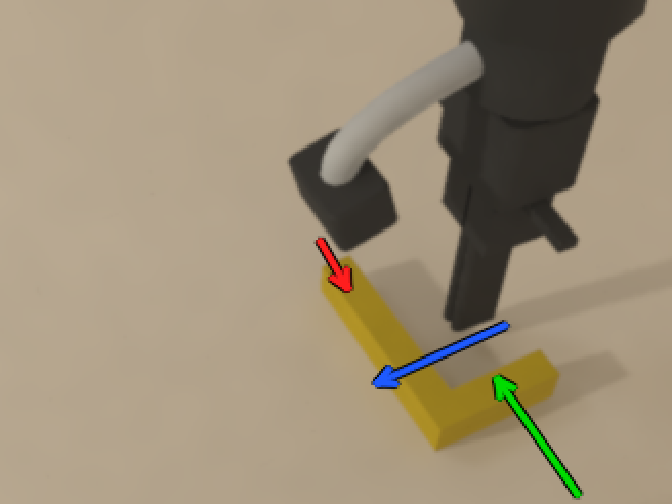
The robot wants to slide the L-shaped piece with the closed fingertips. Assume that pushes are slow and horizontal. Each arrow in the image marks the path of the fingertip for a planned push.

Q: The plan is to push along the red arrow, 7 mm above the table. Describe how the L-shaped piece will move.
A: It slides along with almost no turn.
